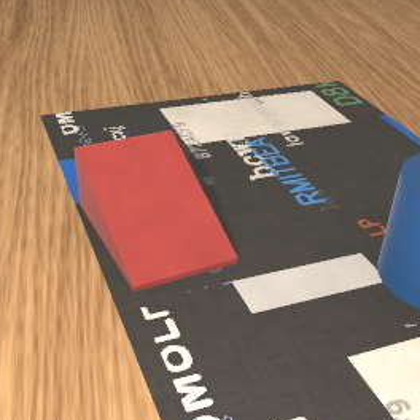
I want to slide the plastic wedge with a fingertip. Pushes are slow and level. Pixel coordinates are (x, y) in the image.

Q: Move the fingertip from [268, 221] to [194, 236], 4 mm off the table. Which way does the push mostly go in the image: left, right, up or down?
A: left

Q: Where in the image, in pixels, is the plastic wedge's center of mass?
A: [145, 201]

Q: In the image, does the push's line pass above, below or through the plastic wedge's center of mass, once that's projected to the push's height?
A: Below it

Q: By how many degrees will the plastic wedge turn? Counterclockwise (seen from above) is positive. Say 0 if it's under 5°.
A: -25
